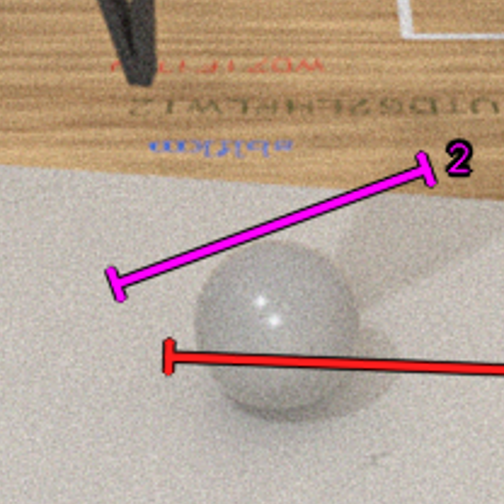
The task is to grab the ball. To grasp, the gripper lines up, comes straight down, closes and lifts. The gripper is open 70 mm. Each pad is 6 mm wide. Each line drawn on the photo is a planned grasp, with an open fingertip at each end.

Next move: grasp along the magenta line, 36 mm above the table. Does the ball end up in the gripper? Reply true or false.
false
